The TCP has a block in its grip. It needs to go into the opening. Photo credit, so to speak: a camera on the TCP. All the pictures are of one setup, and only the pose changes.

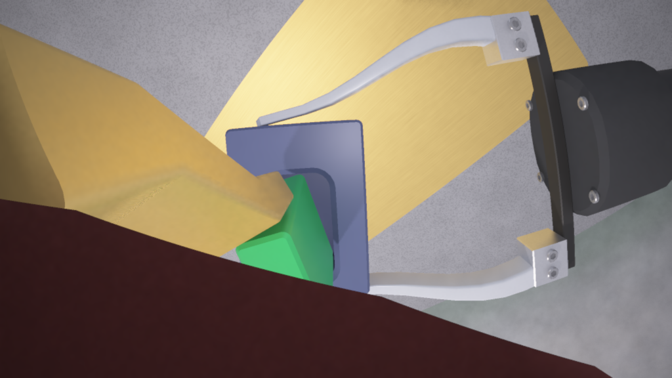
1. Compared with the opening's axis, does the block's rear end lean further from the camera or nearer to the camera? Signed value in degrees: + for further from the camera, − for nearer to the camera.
+8

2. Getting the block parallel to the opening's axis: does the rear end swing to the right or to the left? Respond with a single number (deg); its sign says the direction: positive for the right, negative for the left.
-3

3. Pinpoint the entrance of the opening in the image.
(301, 230)

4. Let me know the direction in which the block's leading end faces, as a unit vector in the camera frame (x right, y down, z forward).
[-0.01, -0.33, 0.94]

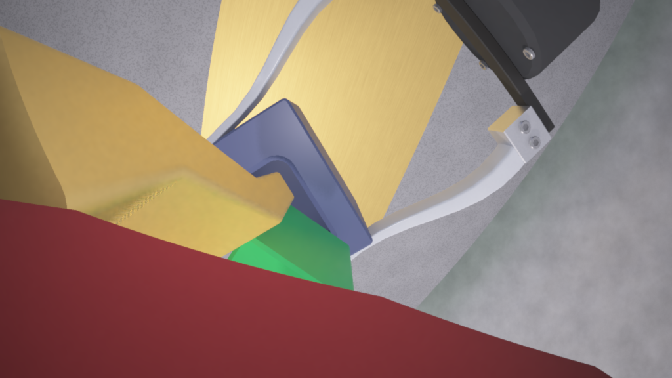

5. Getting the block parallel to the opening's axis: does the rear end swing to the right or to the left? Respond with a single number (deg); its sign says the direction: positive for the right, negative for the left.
+3

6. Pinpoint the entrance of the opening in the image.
(285, 215)

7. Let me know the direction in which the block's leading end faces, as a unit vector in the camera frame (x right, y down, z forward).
[0.00, -0.19, 0.98]

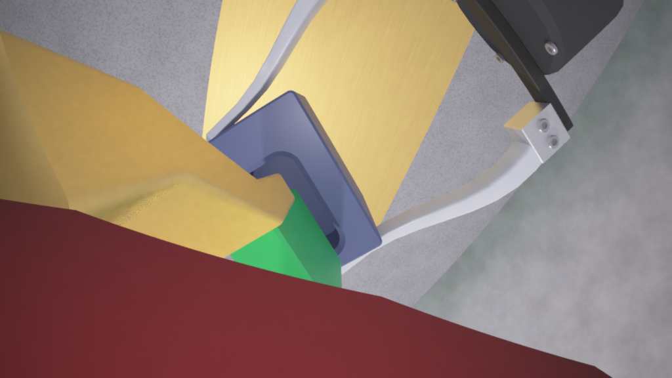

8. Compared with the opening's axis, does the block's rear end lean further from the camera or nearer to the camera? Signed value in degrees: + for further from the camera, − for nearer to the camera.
-2

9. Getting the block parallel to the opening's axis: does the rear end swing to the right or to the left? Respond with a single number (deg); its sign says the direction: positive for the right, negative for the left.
+2

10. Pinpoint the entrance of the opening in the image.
(291, 214)

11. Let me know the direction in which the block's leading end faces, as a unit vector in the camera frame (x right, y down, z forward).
[0.00, -0.19, 0.98]

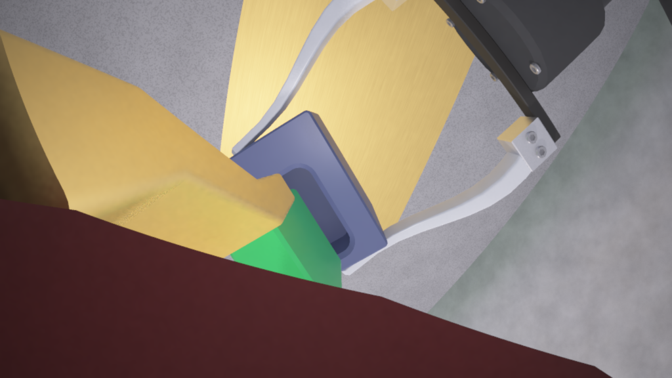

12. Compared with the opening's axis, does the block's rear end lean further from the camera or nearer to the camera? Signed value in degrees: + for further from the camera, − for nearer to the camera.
0

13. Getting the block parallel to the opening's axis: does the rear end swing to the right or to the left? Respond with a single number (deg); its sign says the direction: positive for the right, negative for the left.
0

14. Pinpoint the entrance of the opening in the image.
(307, 219)

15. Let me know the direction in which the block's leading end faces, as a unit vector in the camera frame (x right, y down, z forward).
[0.00, -0.19, 0.98]

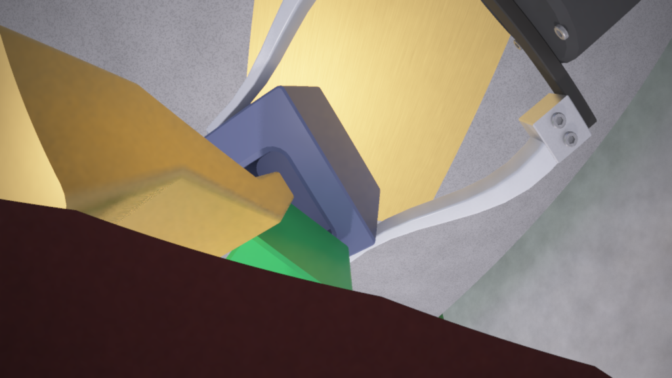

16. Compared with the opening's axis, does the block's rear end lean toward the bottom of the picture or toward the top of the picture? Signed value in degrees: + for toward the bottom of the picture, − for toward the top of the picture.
-5

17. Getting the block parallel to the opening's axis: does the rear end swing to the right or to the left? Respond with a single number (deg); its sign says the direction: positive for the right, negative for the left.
-8

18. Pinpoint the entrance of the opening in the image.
(282, 209)

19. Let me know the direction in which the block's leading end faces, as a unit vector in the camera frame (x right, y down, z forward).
[0.00, -0.19, 0.98]

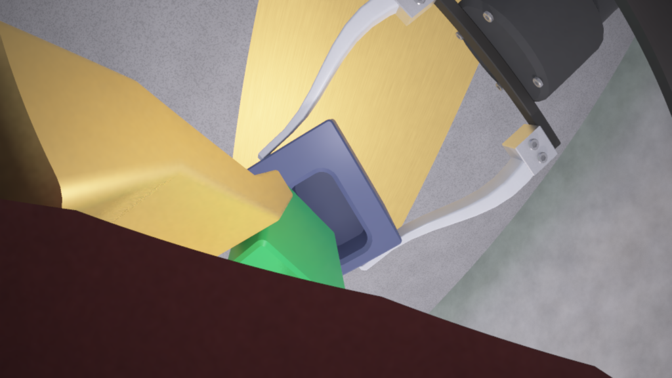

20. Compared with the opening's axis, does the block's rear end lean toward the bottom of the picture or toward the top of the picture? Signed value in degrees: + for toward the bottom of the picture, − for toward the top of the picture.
+11

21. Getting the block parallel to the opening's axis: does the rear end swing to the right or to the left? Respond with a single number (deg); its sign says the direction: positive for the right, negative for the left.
-6

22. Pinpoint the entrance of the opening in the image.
(328, 218)

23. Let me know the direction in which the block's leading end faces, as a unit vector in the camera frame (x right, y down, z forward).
[-0.10, -0.38, 0.92]
